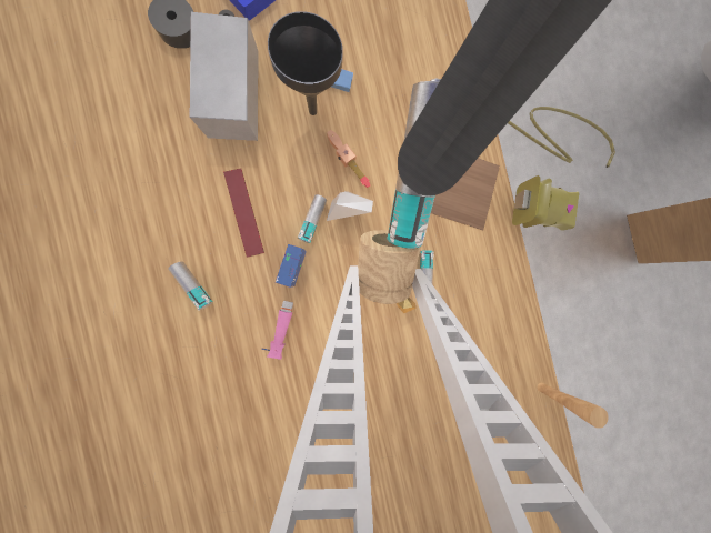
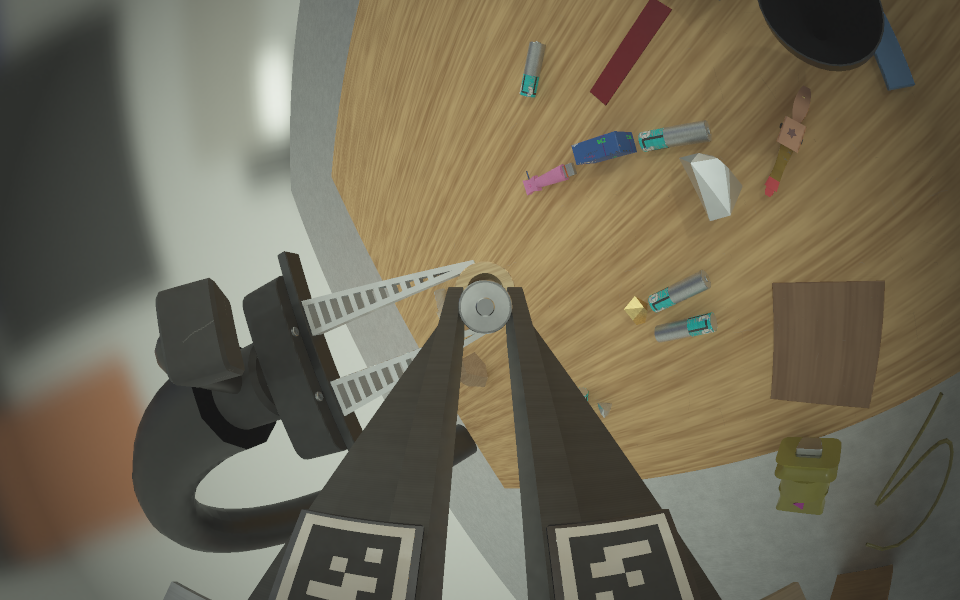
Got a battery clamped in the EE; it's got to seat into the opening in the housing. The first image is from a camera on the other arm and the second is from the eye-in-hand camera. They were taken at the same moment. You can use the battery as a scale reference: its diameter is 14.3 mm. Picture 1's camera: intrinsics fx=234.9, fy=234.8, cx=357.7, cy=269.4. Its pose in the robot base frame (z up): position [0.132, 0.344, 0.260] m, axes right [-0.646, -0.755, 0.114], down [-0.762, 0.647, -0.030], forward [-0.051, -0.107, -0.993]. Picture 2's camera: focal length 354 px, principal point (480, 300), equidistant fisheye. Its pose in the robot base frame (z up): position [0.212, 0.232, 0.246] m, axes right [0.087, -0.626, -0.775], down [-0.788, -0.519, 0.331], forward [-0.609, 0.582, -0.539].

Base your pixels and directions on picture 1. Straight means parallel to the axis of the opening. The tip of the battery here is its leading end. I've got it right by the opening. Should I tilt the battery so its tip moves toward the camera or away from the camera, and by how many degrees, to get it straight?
Tip toward the camera, 3°
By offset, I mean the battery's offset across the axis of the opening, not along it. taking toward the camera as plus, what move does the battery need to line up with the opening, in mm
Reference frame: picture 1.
-0.8 mm
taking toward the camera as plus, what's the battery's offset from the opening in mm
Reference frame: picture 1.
+0.8 mm
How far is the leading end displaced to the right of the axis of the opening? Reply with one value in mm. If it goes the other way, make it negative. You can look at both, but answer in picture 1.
+5.8
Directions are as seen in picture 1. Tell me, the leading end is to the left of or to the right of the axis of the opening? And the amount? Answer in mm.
right, 5.8 mm
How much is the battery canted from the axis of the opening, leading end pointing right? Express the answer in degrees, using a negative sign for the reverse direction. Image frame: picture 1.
-2
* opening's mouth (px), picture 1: (390, 239)
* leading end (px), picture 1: (404, 241)
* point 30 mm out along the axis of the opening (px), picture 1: (401, 159)
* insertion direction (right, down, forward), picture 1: [-0.07, 0.88, 0.47]
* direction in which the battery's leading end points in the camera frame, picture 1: [-0.09, 0.85, 0.51]
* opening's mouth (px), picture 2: (485, 291)
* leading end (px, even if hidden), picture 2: (485, 306)
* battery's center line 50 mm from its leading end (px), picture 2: (485, 307)
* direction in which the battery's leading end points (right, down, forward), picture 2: [0.01, 0.01, 1.00]
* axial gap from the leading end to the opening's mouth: 0.5 mm
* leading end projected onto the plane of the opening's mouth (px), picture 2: (485, 306)
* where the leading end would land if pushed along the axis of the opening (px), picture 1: (404, 242)
